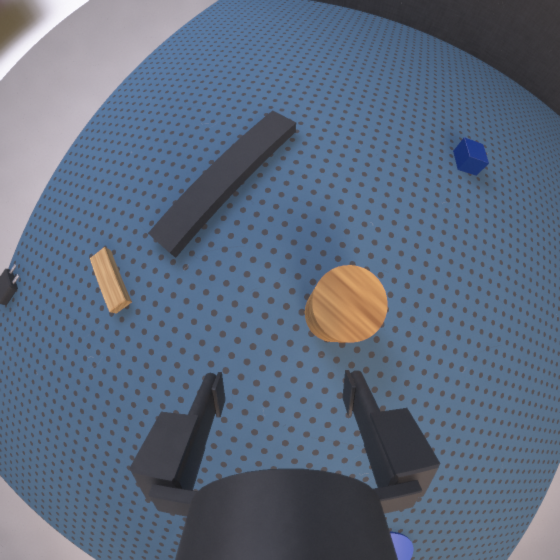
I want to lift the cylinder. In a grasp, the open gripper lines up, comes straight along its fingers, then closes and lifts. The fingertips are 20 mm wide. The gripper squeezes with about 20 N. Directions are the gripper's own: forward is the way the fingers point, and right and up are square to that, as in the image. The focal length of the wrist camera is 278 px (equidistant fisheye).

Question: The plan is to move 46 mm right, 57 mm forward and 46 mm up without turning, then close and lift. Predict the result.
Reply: It's held firmly, and lifts cleanly.

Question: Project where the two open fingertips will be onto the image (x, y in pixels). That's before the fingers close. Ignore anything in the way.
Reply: [300, 281] and [391, 279]

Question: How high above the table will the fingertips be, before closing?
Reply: 64 mm

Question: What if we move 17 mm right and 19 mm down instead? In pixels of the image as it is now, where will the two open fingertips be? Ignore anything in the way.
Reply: [256, 412] and [368, 407]

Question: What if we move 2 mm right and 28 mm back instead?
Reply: [218, 418] and [359, 415]

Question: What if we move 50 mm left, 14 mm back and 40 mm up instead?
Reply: [118, 328] and [245, 331]

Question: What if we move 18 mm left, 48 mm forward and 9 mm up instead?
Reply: [210, 337] and [305, 337]
